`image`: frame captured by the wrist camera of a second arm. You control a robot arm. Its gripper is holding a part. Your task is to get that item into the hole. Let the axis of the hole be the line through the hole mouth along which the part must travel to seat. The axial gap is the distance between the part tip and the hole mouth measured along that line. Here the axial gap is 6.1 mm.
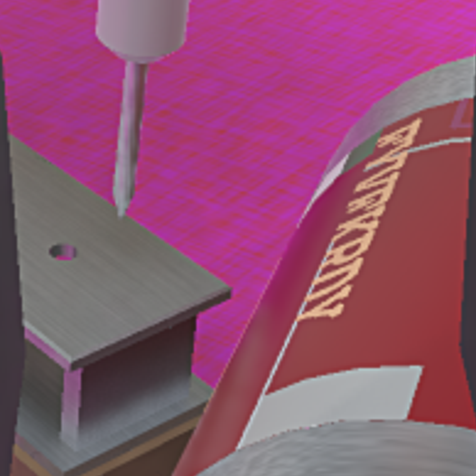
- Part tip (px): (120, 219)
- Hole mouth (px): (63, 252)
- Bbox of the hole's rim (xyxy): [48, 243, 78, 260]
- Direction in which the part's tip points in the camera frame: [-0.10, 0.84, 0.54]
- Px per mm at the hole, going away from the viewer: 4.6
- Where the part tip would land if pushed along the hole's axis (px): (117, 261)
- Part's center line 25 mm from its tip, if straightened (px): (135, 33)
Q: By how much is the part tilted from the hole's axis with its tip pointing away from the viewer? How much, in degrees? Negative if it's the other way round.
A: 2
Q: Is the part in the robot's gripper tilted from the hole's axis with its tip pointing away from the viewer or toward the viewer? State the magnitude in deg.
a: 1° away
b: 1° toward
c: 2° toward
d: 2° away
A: d
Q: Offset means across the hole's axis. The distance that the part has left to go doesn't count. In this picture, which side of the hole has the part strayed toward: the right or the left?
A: It has strayed toward the right.
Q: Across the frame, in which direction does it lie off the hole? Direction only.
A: right
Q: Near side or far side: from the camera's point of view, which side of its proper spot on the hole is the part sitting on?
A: Near side
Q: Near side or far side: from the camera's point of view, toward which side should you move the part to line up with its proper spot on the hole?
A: Far side
